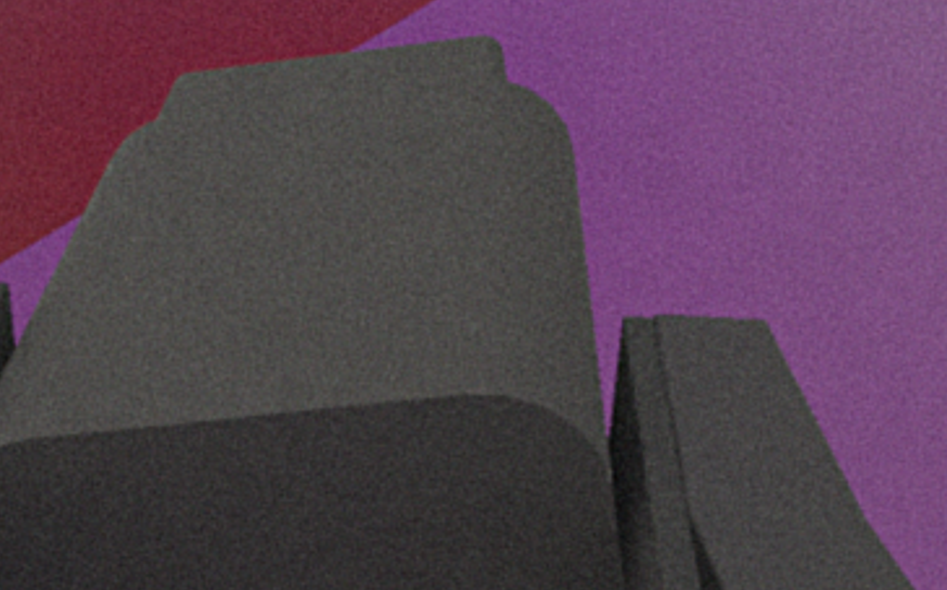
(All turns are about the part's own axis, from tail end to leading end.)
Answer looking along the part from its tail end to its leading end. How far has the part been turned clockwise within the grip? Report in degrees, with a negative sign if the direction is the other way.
-10.9
